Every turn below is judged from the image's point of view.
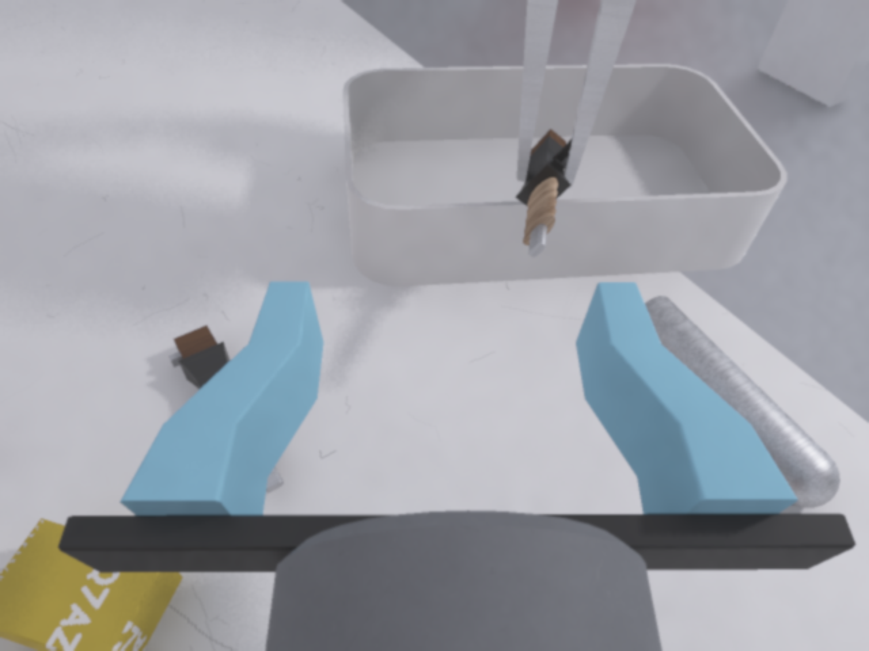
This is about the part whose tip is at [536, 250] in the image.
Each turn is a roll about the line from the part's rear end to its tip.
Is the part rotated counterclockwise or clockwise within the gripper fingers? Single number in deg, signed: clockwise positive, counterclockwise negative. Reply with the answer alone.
32
